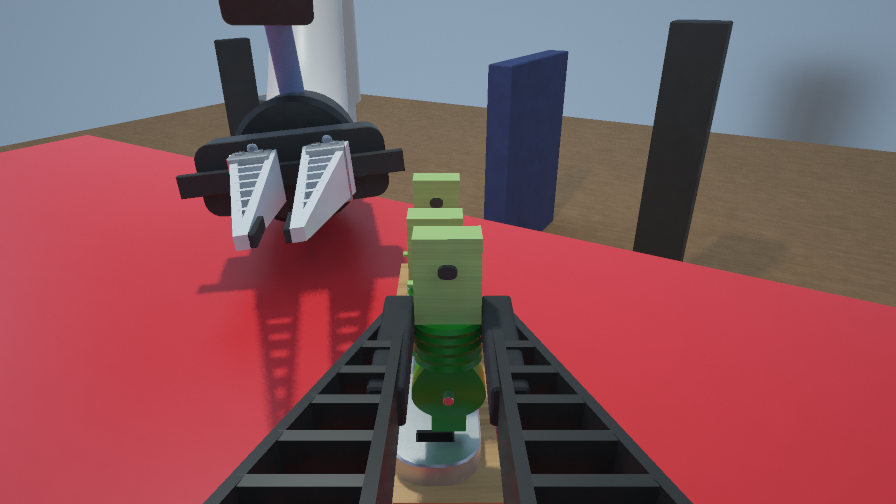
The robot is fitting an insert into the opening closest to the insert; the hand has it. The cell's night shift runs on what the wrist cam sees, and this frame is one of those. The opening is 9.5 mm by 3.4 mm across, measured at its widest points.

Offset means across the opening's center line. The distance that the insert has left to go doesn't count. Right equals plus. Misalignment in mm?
3.7 mm
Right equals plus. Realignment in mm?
-3.7 mm
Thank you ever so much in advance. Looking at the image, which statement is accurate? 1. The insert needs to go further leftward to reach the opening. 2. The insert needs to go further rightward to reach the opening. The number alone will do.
1
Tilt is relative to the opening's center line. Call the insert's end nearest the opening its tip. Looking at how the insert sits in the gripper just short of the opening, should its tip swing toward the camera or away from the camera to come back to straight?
Its tip should swing 3° away from the camera.
